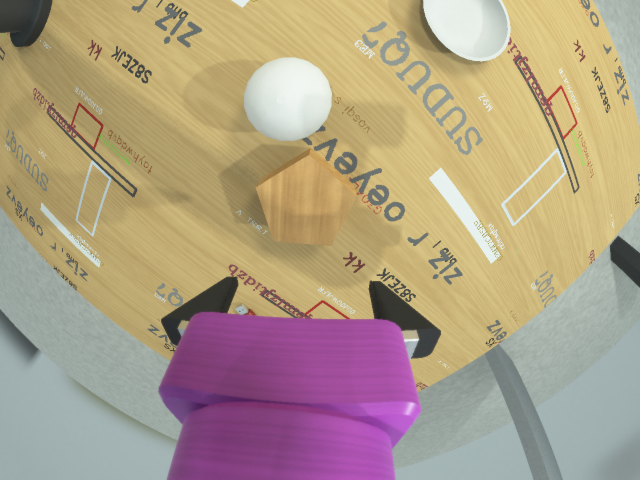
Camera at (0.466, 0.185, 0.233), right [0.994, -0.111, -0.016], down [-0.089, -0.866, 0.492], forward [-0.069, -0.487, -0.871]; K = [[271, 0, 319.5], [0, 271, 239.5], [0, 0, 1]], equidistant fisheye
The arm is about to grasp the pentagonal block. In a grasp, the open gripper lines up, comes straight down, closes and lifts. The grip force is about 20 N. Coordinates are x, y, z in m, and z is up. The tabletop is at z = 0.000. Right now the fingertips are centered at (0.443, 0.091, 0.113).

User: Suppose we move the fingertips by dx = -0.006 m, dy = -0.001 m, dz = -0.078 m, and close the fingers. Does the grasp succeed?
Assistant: No

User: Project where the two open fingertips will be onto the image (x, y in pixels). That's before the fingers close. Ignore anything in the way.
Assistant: (256, 223) and (348, 225)
